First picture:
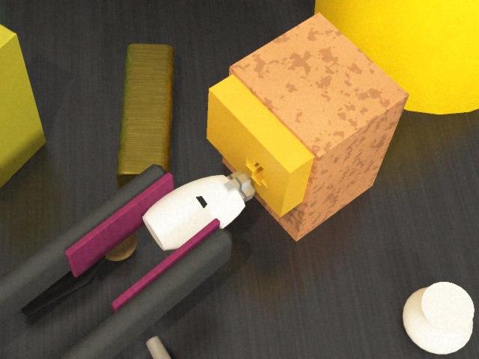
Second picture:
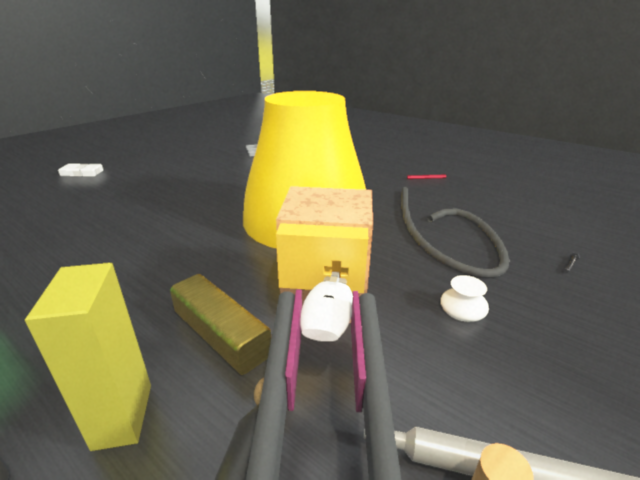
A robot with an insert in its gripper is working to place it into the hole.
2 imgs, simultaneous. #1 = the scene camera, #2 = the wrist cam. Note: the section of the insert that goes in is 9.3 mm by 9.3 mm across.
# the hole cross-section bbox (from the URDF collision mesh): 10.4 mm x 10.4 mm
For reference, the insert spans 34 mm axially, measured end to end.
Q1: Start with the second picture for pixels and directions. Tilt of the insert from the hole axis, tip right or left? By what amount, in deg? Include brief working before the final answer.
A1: Tip at [335, 279]
30 mm back along its center line: [322, 327]
If it were straight, that would be at [330, 329]
The difference has a component of 8.3 px left
At about 2.81 px/mm, that's 8.3 / 2.81 = 3.0 mm
Its tail end leans asin(3.0 / 30) = 6° that way, so its tip points right
Answer: Right, 6°
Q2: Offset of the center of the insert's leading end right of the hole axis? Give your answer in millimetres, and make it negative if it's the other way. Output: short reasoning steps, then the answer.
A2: Tip at [335, 279], hole at [336, 271]
Gap along the axis ≈ 4.0 mm
Pushed straight in, it lands at [336, 274]
Its miss has a component of 0.8 px right
Scale that way ≈ 2.33 px/mm
Offset = 0.8 / 2.33 = 0.3 mm
Answer: +0.3
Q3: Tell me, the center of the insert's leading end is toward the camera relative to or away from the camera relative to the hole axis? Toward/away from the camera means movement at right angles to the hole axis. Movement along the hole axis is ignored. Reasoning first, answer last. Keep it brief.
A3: The second picture: tip at [335, 279], hole at [336, 271]
The first picture: tip at [247, 183], hole at [257, 173]
Let g be the gap along the axis, d the offset away from the second picture's camera, and s the offset to the right in the second picture
s ≈ 0.3 mm
In the second picture it looks 3.7 mm out along the axis: 0.57 g + 0.82 d = 3.7
In the first picture it looks 4.3 mm out along the axis: 0.92 g + 0.36 d - 0.12 s = 4.3
Solving: g = 4.0 mm, d = 1.7 mm
Answer: Away
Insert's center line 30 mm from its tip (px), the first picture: [165, 227]
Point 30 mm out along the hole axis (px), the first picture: [180, 225]
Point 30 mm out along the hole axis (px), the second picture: [330, 318]
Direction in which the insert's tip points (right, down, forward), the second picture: [0.20, -0.47, 0.86]
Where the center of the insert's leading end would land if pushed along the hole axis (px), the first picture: [257, 176]
